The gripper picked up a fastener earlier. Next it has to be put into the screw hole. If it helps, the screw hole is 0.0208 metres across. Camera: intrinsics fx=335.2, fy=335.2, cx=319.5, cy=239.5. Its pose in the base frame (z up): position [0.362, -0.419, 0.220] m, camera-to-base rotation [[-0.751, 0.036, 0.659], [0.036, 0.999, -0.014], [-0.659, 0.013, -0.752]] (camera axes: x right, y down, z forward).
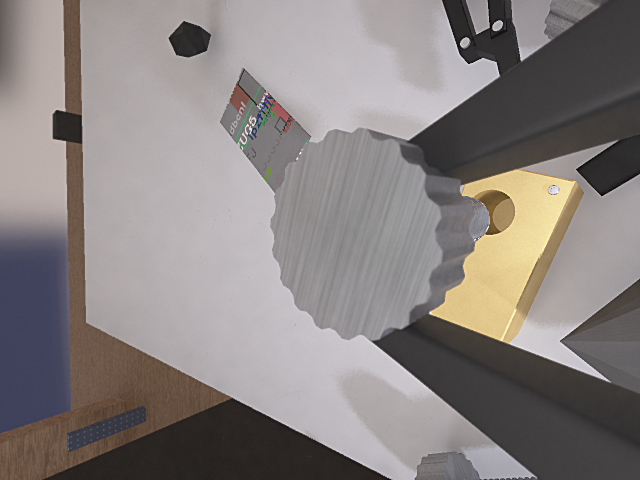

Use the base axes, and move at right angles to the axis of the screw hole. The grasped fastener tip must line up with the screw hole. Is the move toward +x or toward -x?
-x

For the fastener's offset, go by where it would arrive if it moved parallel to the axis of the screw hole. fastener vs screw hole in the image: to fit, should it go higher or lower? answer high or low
high

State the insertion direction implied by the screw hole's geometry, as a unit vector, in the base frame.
[0.00, 0.00, -1.00]

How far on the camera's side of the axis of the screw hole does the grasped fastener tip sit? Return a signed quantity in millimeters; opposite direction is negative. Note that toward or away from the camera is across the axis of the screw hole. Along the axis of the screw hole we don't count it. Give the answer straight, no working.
-3

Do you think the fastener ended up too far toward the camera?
No

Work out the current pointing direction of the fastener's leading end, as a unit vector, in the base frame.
[-0.01, -0.08, -1.00]

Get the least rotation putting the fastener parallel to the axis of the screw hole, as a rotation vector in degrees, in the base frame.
[4, -1, 0]

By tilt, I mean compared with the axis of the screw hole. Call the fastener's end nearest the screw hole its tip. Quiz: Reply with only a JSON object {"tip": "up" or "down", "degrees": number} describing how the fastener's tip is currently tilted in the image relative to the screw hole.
{"tip": "up", "degrees": 4}
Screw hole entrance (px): (489, 212)
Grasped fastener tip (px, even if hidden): (465, 219)
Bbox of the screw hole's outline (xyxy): [466, 189, 515, 234]
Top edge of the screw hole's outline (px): (494, 189)
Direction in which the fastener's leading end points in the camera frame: [0.66, -0.09, 0.74]

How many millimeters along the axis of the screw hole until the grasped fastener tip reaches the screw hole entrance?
Unclear from nearly end-on: roughly 17 to 35 mm. A side view would help.
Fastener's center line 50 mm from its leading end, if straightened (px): (411, 214)
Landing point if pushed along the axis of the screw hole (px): (481, 221)
